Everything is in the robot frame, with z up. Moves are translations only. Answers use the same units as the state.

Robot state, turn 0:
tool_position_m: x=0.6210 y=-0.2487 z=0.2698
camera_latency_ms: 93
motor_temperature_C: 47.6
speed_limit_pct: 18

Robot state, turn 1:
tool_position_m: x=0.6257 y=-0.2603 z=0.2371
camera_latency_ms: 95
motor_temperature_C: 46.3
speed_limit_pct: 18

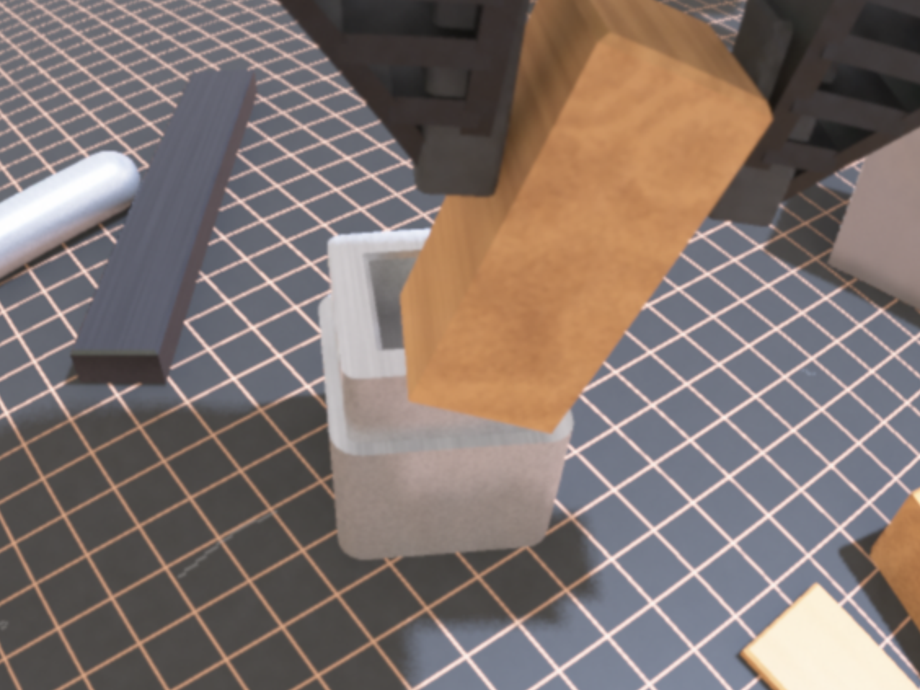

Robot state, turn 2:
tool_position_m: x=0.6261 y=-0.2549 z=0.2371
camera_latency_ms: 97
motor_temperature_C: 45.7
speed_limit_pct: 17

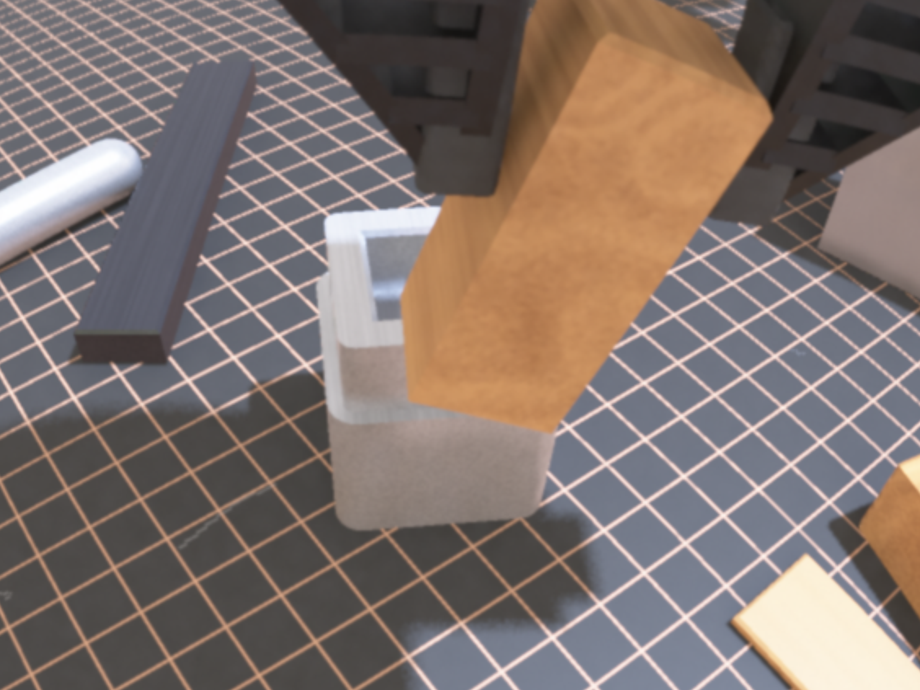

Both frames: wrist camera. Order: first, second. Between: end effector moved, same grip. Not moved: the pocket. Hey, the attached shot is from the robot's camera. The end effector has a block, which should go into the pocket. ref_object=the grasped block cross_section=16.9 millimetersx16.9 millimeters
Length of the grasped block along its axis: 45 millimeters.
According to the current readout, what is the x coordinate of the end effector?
0.6261

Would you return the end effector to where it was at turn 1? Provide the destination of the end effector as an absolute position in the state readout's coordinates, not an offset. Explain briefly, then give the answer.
Now at x=0.6261 y=-0.2549 z=0.2371
Move by x=-0.0004 y=-0.0054 z=0.0000
x: 0.6261 - 0.0004 = 0.6257
y: -0.2549 - 0.0054 = -0.2603
z: 0.2371 + 0.0000 = 0.2371
Answer: x=0.6257 y=-0.2603 z=0.2371
